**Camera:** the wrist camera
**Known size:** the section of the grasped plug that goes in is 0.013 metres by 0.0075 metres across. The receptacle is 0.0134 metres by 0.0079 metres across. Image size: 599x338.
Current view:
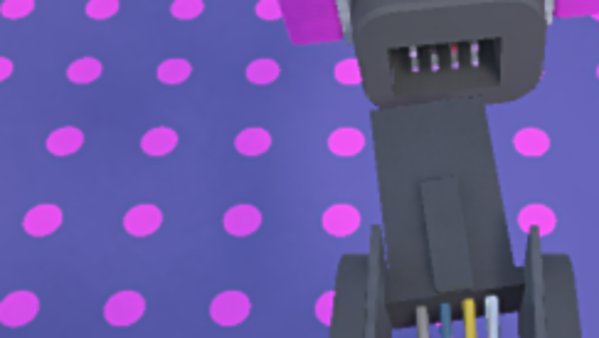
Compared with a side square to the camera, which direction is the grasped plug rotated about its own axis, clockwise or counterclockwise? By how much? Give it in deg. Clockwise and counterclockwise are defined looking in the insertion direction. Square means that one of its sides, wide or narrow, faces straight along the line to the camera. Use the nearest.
2° clockwise
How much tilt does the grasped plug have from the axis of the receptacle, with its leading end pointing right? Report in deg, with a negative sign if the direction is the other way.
-2
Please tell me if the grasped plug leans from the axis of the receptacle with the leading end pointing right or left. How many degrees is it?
2° left
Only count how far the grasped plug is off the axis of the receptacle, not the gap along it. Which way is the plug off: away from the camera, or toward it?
away
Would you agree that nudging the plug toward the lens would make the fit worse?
No
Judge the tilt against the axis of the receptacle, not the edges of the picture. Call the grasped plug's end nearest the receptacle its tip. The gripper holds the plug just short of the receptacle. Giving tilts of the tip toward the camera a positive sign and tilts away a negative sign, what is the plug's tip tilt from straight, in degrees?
+6°
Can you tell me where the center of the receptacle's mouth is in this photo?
[445, 68]
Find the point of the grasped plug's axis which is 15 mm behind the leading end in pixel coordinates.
[445, 233]
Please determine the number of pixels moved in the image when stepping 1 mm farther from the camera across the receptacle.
6.1
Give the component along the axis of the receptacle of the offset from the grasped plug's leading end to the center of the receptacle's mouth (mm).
7.1
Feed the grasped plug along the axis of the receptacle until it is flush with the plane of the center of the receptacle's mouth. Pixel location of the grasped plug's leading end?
[423, 76]
